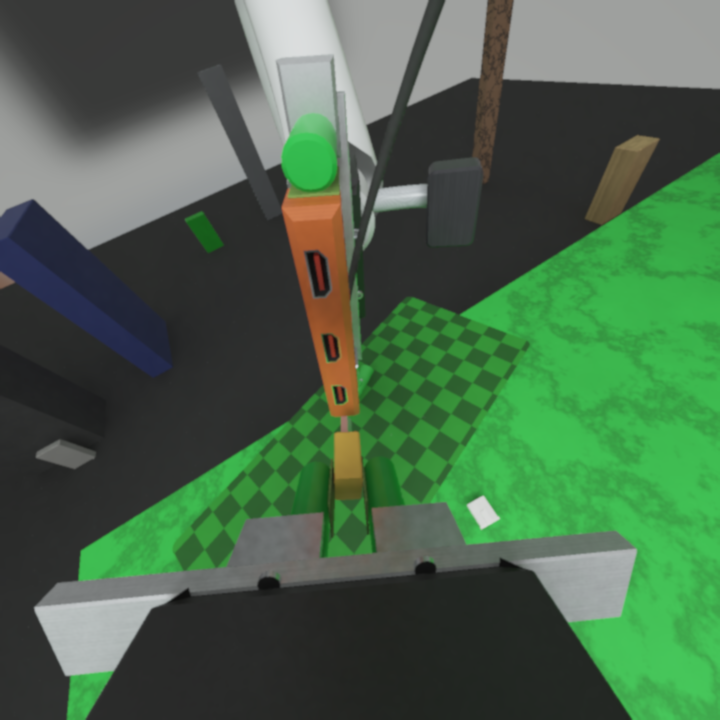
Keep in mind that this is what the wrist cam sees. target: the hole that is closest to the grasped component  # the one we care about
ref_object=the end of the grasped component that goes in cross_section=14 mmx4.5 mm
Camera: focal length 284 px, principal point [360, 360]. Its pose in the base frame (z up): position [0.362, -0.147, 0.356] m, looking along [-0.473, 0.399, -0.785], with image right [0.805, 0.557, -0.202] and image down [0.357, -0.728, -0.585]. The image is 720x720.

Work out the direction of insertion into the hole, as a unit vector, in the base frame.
[-0.62, 0.78, -0.07]

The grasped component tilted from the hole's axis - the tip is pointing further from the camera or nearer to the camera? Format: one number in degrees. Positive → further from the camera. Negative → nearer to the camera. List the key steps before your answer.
Tip at [345, 425]
20 mm back along its center line: [347, 467]
If it were straight, that would be at [346, 470]
The difference has a component of 2.7 px nearer to the camera
At about 0.94 px/mm, that's 2.7 / 0.94 = 2.9 mm
Its tail end leans asin(2.9 / 20) = 8° that way, so its tip points further from the camera
Answer: 8

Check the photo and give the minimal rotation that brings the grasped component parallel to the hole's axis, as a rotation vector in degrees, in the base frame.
[6, 5, -3]

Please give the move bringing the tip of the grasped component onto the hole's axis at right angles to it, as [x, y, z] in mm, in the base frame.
[-0.7, 0.2, 8.0]

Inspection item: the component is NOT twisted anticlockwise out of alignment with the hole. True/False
True

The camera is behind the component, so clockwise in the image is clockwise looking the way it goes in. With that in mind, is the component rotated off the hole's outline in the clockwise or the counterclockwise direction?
It's rotated off in the clockwise direction.

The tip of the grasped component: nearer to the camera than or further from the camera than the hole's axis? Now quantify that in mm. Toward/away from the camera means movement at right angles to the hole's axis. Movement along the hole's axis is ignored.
7.7 mm further

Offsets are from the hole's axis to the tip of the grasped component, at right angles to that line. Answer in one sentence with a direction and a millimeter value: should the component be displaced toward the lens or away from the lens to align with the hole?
It should be displaced 7.7 mm toward the lens.

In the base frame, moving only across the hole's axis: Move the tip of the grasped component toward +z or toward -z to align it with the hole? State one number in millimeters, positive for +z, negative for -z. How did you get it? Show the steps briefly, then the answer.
Move to the right ≈ -2.3 mm, along [0.77, 0.59, -0.24]
Move further from the camera ≈ -7.7 mm, along [-0.15, -0.20, -0.97]
z: -2.3 × -0.24 + -7.7 × -0.97 = 8.0 mm
Answer: 8.0

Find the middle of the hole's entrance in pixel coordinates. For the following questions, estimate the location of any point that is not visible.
[340, 395]

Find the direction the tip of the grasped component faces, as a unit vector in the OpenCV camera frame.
[-0.07, -0.64, 0.76]

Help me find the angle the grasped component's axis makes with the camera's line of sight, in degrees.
53

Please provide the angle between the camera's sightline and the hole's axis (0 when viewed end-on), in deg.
56

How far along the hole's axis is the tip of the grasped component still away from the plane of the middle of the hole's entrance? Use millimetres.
11.3 mm

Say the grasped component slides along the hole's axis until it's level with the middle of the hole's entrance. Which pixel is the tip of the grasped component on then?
[345, 404]

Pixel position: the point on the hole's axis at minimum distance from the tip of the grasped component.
[340, 417]
